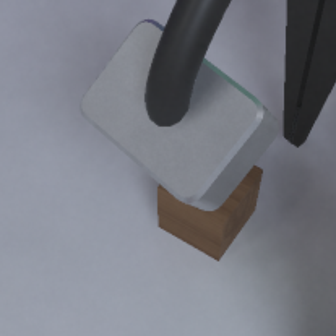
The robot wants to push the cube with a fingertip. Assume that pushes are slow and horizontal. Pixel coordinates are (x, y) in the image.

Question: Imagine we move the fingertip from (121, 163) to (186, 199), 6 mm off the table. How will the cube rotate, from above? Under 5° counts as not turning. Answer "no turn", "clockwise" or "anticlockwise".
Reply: no turn
